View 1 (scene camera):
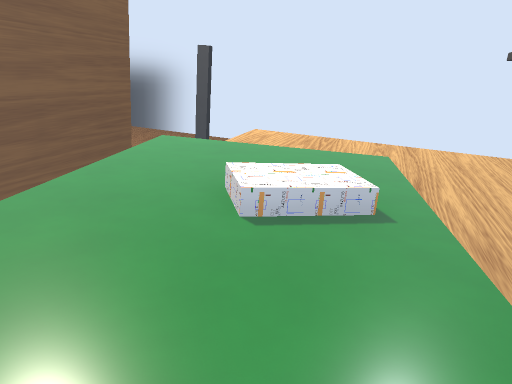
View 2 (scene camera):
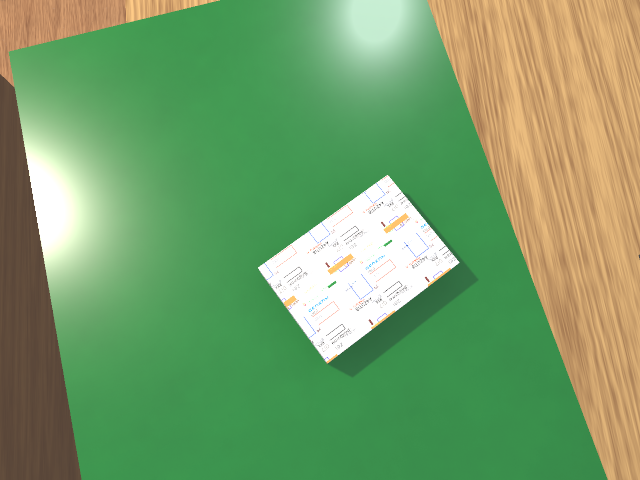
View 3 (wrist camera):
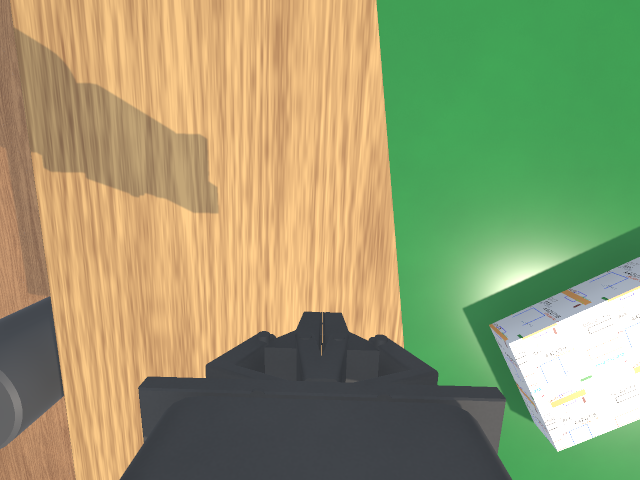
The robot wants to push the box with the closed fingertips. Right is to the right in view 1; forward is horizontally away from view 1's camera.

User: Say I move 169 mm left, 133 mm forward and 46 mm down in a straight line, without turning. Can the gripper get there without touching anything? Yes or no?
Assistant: Yes
